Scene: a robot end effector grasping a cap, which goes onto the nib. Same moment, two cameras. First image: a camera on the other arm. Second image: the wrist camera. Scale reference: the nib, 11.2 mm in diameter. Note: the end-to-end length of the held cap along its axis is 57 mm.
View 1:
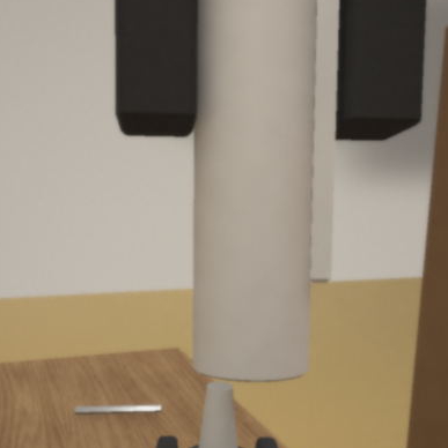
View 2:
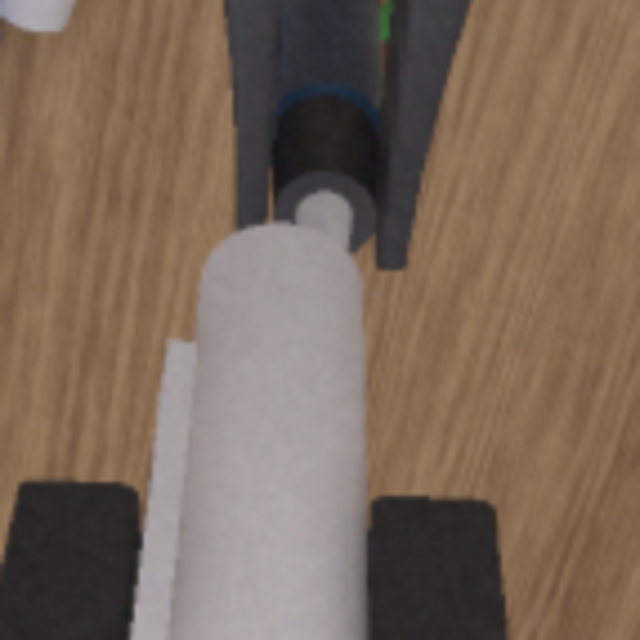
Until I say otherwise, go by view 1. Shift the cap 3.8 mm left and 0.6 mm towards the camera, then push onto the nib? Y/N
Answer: No. Swing the cap's tail end 8° towards the camera, pivoting on its leading end. Then make that move, and slide it straight on.

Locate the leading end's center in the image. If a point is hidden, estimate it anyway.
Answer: (249, 368)

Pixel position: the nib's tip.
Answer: (219, 386)

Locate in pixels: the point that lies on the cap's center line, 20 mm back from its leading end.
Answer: (252, 212)

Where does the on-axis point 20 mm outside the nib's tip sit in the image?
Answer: (223, 231)

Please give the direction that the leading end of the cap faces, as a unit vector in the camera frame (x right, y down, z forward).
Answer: [-0.01, 1.00, 0.09]

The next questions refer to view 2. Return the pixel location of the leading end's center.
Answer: (281, 286)

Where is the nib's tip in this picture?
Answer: (323, 274)

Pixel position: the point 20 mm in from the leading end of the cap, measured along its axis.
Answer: (274, 446)

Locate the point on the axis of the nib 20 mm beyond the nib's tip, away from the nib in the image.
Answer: (322, 405)

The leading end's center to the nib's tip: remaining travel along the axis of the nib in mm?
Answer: 2.3 mm

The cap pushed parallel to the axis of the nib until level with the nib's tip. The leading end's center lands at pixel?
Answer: (281, 273)

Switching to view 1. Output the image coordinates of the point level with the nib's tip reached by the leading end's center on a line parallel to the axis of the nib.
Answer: (249, 385)
